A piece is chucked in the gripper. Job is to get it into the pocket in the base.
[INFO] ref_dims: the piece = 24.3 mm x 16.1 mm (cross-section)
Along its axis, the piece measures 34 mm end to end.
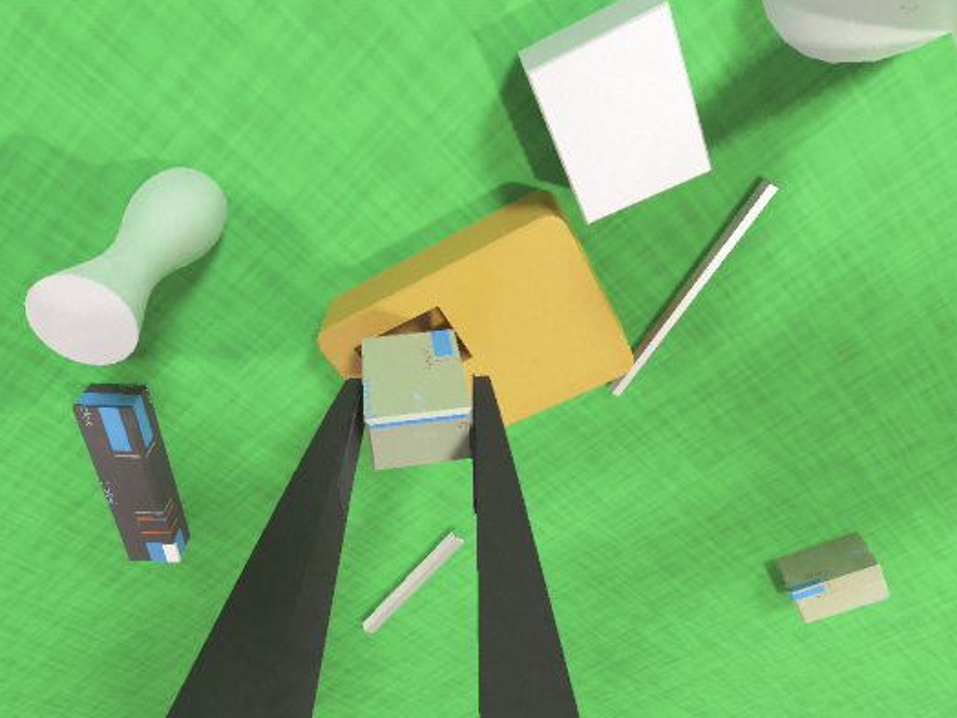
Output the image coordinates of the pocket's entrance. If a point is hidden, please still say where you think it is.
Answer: x=413, y=352
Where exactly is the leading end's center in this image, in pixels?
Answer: x=410, y=356
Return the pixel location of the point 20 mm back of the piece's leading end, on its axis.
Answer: x=416, y=402
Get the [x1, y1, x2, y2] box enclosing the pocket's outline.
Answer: [352, 305, 473, 395]
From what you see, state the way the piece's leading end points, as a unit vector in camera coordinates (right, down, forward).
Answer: [-0.17, -0.59, 0.79]
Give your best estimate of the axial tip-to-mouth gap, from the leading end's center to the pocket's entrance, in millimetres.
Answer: 3.6
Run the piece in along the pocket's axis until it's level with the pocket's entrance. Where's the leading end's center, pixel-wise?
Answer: x=410, y=349
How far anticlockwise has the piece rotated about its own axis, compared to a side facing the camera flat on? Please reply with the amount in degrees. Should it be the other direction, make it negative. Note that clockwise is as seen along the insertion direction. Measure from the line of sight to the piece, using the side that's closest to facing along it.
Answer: -2
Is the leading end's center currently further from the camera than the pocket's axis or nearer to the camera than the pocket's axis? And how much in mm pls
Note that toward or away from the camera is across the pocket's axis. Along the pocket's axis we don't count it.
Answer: 1.1 mm nearer
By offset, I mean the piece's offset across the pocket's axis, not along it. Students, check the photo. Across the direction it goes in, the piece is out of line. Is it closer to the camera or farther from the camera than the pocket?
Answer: Closer
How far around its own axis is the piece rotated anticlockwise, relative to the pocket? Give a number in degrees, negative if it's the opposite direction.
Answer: -28
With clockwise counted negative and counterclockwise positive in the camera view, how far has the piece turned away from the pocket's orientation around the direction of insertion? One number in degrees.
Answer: -28°
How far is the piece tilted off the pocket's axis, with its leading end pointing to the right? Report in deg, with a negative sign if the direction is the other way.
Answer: -8
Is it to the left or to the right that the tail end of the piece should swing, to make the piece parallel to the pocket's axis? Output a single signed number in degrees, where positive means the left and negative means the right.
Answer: 8
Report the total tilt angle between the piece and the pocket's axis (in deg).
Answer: 8
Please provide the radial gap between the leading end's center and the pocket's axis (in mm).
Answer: 1.4
